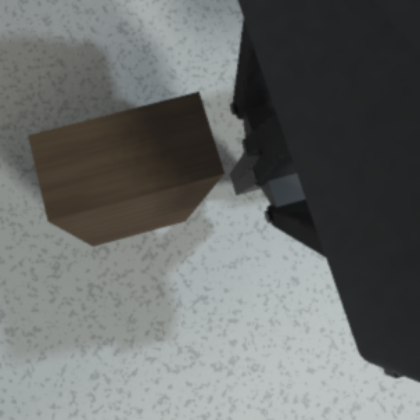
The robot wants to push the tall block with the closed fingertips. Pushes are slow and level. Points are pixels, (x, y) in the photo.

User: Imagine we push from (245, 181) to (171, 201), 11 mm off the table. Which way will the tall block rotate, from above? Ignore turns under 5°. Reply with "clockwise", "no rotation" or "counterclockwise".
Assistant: no rotation

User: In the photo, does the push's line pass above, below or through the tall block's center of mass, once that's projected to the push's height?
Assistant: Through it

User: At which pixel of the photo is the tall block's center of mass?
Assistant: (130, 191)

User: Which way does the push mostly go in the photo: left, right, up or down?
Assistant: left
